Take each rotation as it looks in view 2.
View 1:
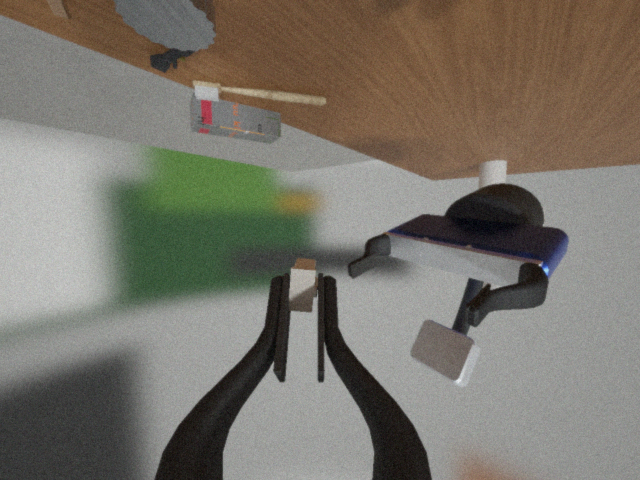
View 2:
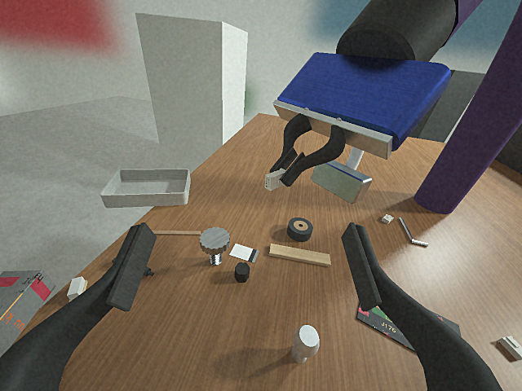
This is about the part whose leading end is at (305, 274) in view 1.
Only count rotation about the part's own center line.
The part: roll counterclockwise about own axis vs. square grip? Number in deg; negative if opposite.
5
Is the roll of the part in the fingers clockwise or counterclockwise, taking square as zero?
counterclockwise
